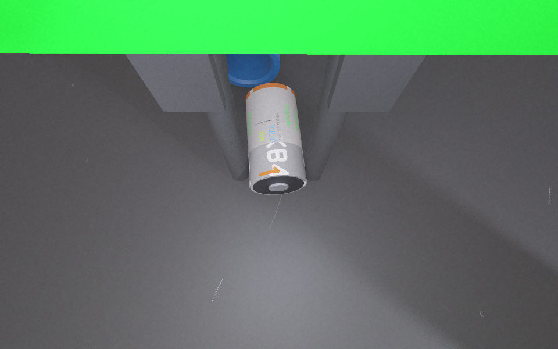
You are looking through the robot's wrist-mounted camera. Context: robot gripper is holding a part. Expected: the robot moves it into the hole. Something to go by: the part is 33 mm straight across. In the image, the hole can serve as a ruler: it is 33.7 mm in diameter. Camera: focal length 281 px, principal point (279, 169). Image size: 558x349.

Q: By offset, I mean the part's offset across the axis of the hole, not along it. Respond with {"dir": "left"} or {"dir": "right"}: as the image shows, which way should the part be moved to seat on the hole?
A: {"dir": "left"}

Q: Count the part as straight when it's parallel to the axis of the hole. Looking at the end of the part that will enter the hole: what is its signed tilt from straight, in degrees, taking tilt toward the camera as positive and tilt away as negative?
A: -2°

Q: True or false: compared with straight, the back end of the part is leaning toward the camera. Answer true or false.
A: true

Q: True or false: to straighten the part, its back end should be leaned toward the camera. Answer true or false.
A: false

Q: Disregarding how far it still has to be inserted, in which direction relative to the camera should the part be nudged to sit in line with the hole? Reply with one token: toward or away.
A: toward

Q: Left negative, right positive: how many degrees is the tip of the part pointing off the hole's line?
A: -5°
